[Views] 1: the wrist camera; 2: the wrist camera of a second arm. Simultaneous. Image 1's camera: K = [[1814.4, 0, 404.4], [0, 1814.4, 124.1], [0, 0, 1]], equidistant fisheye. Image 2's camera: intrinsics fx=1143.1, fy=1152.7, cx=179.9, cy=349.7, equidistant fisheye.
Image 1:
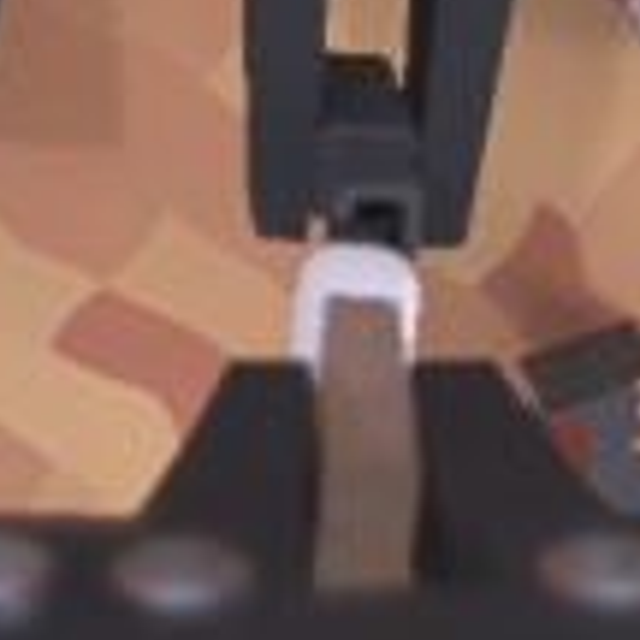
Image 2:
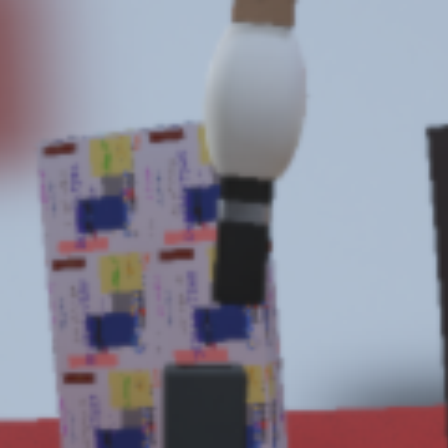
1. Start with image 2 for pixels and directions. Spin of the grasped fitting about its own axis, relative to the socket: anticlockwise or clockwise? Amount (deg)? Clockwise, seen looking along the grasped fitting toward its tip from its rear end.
Hard to tell from this view: probably between 21° clockwise and 7° anticlockwise. I'd look again from closer, or from another side.
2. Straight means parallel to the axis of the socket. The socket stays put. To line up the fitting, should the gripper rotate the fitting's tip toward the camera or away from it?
Rotate the tip 6° toward the camera.
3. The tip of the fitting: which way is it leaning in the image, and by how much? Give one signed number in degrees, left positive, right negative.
5°
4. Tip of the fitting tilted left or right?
Left
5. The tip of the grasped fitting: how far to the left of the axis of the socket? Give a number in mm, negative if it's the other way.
-3.6
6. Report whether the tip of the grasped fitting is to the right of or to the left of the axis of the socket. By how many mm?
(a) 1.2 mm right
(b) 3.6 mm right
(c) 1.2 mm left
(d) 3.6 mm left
b
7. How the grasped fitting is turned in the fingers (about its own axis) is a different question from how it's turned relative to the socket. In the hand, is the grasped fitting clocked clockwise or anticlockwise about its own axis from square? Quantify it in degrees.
Unclear from this view: probably between 11° clockwise and 17° anticlockwise. A closer look or another angle would help.
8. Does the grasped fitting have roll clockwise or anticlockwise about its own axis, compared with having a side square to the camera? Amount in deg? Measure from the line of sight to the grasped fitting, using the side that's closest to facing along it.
Hard to tell from this view: probably between 18° clockwise and 15° anticlockwise. I'd look again from closer, or from another side.
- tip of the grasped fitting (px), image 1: [351, 247]
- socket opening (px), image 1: [378, 225]
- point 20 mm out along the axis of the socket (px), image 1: [399, 303]
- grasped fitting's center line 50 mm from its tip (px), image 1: [360, 433]
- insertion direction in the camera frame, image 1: [-0.12, -0.34, 0.93]
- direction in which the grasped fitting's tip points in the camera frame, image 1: [-0.04, -0.23, 0.97]
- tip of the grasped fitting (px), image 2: [236, 302]
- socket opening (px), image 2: [204, 366]
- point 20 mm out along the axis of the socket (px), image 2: [204, 189]
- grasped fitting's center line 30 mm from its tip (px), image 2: [260, 35]
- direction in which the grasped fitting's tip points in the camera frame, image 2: [-0.08, 0.98, 0.17]
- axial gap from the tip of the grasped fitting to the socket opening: 7.2 mm
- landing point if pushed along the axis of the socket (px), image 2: [236, 366]
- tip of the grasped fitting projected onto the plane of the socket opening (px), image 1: [345, 220]
